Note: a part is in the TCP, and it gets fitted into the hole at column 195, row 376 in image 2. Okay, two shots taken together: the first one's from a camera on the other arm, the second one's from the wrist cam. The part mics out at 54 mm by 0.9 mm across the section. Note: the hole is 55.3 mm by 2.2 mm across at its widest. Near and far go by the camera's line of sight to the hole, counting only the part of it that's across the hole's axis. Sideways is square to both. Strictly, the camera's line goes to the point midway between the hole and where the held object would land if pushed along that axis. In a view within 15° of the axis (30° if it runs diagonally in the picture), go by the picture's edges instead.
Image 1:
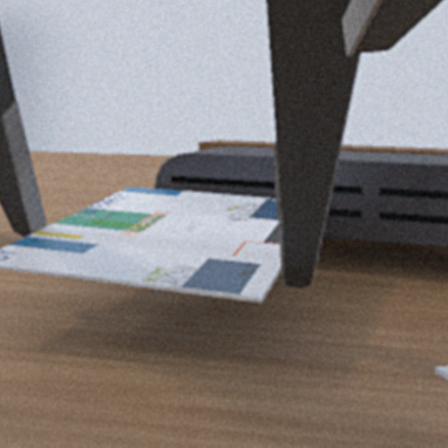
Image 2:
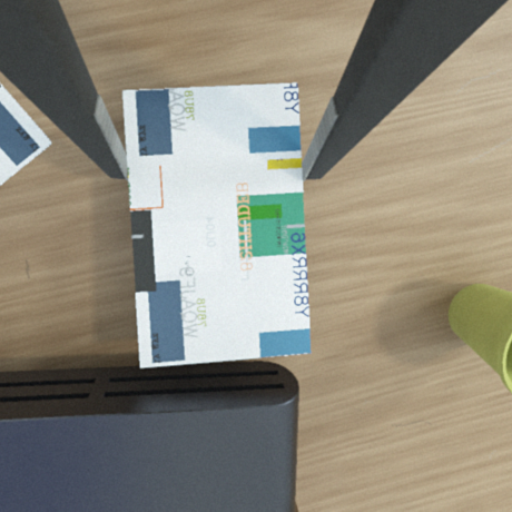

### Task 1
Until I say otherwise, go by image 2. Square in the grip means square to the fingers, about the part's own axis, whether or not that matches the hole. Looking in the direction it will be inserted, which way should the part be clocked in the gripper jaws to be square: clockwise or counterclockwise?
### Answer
Clockwise

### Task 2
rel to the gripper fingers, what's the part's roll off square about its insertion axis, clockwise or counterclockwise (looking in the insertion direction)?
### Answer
counterclockwise

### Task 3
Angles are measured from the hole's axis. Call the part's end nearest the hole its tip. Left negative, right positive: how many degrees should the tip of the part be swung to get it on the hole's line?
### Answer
-3.7°

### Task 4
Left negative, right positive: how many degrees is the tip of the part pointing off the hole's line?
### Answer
3.7°

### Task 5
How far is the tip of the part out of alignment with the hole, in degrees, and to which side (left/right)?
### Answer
3.7 degrees, right

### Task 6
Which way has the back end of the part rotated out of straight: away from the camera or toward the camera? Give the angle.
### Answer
Away from the camera, 3.9°

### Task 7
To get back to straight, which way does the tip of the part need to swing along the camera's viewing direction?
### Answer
Away from the camera

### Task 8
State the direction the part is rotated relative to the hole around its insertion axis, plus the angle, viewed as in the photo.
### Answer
clockwise, 1.6°

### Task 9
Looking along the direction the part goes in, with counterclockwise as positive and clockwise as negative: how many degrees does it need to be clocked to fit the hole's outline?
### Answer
1.6°

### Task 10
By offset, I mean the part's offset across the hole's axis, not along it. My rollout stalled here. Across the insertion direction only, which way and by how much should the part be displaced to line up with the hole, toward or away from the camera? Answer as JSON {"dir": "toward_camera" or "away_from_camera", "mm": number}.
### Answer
{"dir": "away_from_camera", "mm": 3}

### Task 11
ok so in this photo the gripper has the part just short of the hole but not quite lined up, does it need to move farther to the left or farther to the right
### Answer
farther to the left
